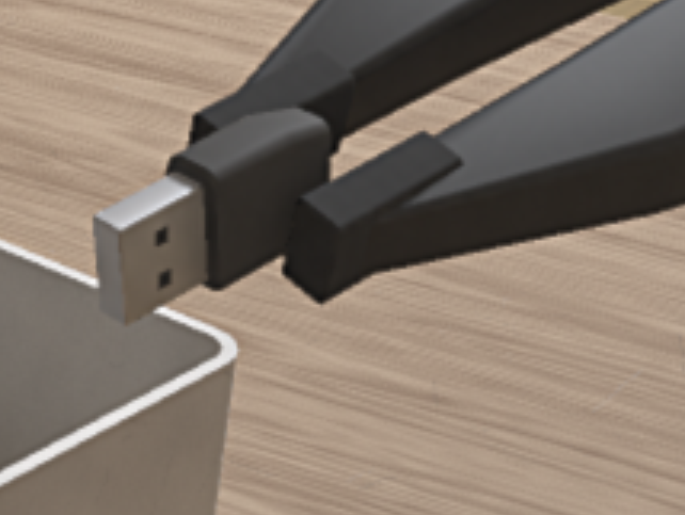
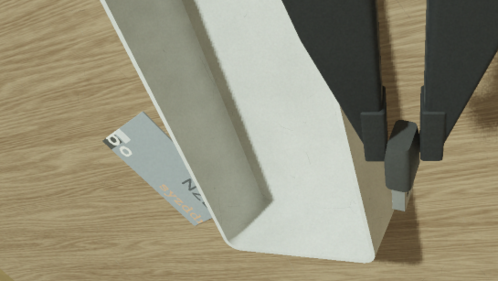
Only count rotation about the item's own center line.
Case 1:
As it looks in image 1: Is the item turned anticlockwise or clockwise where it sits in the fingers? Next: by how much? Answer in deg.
Anticlockwise, 15.3°
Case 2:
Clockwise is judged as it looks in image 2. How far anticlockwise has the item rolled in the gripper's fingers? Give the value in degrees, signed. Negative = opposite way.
-15.3
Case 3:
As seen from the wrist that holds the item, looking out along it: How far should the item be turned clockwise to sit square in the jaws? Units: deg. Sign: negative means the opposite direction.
-15.3
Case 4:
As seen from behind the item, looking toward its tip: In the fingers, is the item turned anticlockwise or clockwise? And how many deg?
Clockwise, 15.3°
